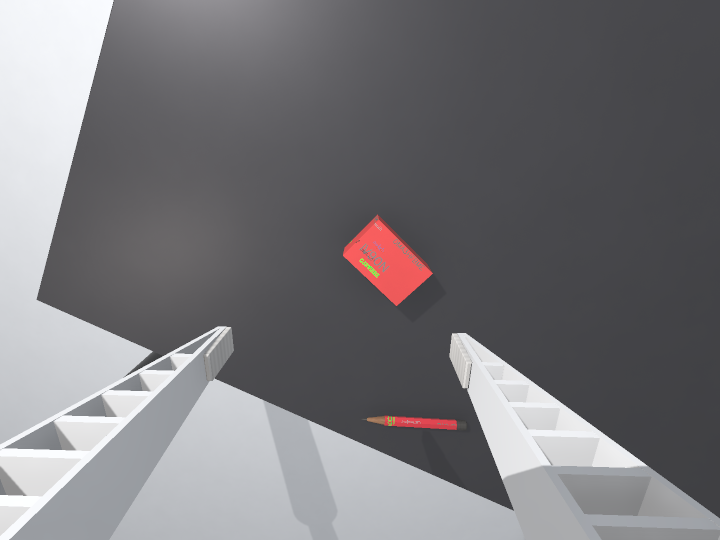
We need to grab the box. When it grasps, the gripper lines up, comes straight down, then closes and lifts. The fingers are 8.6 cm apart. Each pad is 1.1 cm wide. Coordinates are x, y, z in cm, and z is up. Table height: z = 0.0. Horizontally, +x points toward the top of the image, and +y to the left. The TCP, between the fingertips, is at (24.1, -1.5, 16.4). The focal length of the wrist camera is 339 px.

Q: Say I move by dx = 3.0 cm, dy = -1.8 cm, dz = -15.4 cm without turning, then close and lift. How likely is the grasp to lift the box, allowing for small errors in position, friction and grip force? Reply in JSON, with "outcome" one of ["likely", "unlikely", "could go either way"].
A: {"outcome": "unlikely"}

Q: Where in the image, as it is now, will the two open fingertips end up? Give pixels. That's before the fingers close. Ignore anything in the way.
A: (322, 209) and (430, 212)

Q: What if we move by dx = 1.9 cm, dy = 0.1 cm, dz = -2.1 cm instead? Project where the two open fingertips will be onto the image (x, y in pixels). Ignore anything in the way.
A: (243, 275) and (440, 280)

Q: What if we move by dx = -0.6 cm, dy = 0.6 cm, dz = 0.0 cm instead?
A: (220, 351) and (434, 357)

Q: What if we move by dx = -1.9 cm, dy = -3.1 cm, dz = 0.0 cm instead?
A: (312, 380) and (521, 386)

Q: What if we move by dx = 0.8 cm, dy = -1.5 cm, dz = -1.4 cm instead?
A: (278, 306) and (479, 311)

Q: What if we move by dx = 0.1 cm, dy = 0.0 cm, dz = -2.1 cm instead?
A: (250, 314) and (439, 319)

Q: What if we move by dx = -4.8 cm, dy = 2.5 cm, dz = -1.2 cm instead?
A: (201, 415) and (381, 421)

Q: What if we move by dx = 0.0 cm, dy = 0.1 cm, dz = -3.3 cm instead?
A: (255, 304) and (431, 309)
